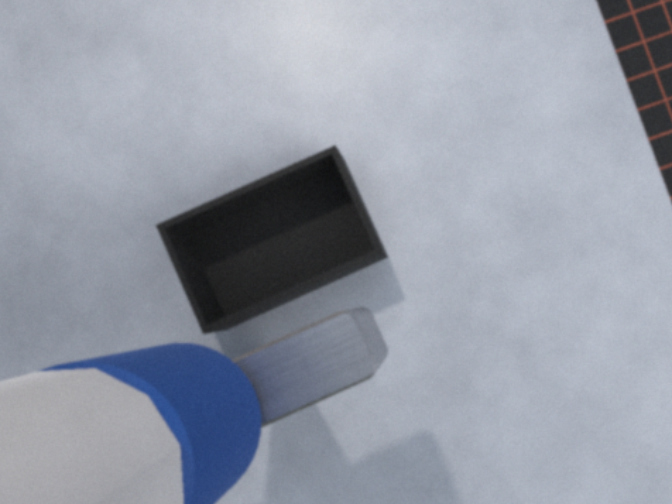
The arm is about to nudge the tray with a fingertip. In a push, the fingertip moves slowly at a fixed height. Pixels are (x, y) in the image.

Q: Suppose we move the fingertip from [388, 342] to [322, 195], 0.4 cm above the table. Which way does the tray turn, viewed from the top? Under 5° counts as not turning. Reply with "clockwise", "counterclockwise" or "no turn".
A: counterclockwise
